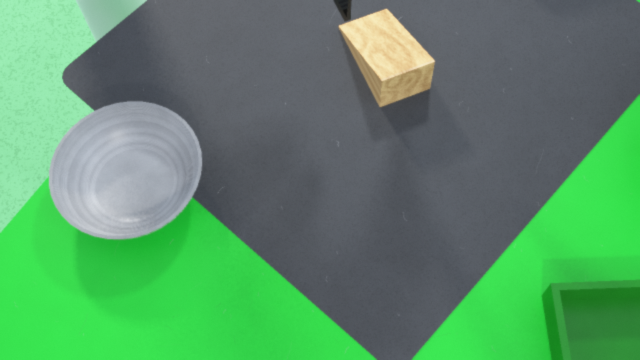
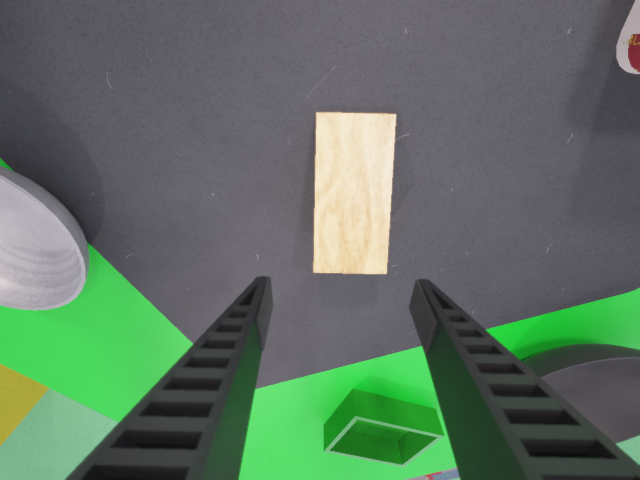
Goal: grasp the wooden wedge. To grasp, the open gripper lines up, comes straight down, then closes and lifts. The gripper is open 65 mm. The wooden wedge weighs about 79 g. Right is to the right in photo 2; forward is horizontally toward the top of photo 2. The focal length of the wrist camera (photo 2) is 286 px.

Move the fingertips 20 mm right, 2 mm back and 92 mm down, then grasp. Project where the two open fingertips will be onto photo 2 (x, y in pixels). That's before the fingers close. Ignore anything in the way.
(319, 209) and (406, 210)

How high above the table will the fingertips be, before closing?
17 mm

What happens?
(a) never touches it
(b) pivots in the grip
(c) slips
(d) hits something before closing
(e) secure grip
d

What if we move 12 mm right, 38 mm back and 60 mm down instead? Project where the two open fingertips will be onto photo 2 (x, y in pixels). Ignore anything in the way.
(306, 274) and (397, 275)

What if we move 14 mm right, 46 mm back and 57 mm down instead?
(309, 285) and (399, 287)
